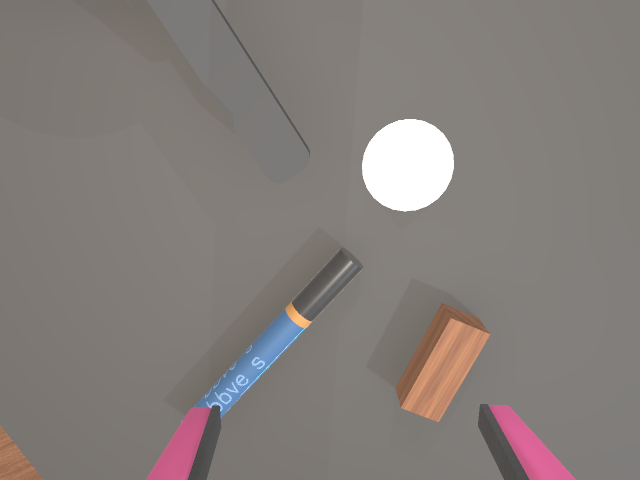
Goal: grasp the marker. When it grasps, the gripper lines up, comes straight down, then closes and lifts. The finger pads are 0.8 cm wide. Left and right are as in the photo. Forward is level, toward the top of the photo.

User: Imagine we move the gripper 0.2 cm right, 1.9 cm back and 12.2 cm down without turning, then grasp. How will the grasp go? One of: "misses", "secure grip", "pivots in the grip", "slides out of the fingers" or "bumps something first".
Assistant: secure grip
